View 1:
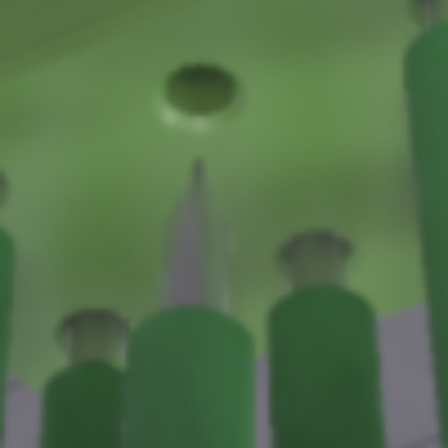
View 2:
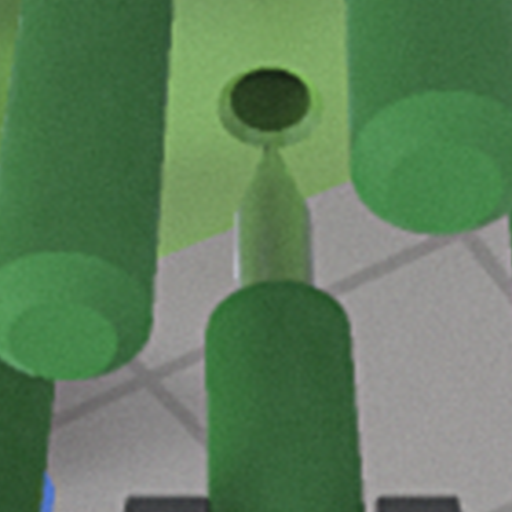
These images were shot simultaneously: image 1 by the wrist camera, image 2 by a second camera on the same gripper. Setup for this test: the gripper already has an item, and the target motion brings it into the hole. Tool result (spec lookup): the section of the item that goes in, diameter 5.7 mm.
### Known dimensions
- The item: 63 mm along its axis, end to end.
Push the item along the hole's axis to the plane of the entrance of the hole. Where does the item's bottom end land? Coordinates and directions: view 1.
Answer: (198, 108)
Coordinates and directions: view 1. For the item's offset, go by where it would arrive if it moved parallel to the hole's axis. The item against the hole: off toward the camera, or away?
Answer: away
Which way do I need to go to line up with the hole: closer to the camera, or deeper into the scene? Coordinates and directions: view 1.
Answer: Closer to the camera.
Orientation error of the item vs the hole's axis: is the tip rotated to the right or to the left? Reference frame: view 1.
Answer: Right
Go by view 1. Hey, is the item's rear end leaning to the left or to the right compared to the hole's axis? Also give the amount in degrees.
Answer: 2° left
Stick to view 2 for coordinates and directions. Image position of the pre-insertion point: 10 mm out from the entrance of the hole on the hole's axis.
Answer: (269, 188)
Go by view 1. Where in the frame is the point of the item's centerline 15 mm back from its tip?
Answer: (193, 292)
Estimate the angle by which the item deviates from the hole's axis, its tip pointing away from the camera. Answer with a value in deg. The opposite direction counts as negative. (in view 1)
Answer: 0
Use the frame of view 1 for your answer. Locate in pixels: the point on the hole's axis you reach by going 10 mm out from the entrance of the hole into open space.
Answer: (200, 180)
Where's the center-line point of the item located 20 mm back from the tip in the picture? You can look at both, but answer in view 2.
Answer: (278, 325)
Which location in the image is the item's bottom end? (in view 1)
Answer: (199, 161)
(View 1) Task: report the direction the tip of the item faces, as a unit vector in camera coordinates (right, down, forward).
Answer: [0.03, -0.75, 0.66]
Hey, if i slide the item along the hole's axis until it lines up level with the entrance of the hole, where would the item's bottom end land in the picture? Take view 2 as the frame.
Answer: (270, 95)
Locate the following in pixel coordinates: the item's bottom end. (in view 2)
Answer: (270, 147)
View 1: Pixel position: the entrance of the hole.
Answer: (199, 98)
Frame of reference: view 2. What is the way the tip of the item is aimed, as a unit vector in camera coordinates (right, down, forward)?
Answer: [-0.03, -0.67, 0.74]
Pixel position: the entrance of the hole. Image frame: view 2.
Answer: (270, 107)
